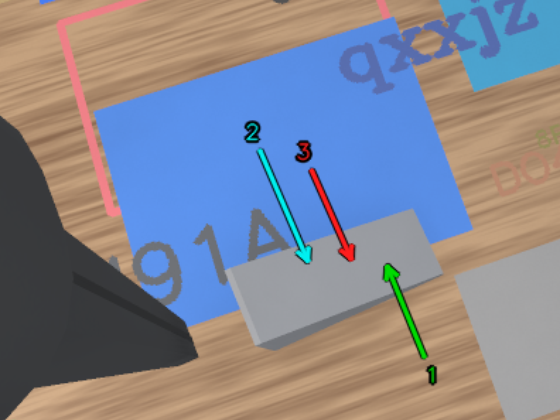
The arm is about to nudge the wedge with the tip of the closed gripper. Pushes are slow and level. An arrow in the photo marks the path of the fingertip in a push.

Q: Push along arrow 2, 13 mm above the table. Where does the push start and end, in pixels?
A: From [260, 150] to [307, 260]

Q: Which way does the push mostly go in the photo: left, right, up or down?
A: down

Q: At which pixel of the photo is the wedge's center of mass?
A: [318, 285]

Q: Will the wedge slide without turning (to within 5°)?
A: Yes.
